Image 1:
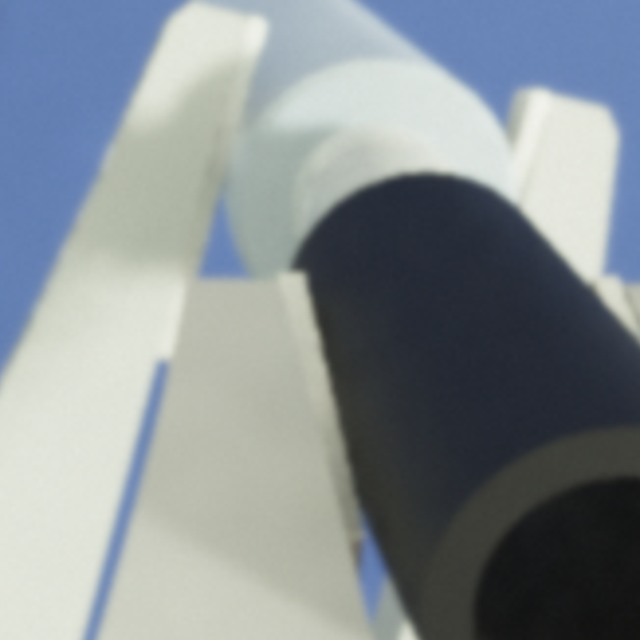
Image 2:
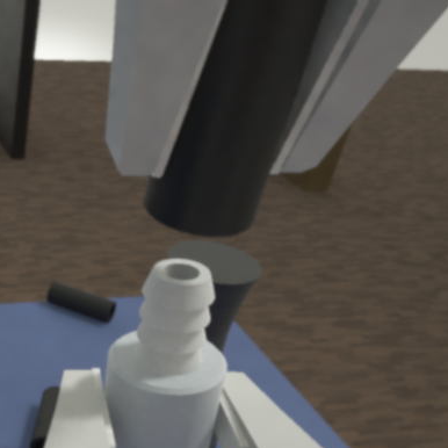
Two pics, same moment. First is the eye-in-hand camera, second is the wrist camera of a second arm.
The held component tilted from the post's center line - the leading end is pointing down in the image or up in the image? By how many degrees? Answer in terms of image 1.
Up, 5°
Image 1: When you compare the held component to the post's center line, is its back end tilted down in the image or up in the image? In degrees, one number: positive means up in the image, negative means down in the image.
-5
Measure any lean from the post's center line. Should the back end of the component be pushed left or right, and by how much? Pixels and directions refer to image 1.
Left, 3°
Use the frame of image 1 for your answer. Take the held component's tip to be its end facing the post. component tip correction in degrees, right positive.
3
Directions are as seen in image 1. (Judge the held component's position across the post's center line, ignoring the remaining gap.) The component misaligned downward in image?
Yes
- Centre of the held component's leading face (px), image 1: (418, 300)
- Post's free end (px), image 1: (399, 242)
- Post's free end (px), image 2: (181, 271)
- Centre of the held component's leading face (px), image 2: (197, 211)
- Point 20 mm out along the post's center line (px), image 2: (209, 107)
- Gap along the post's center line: 8.6 mm
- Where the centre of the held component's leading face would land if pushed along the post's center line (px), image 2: (186, 276)
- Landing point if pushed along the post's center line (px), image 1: (398, 269)
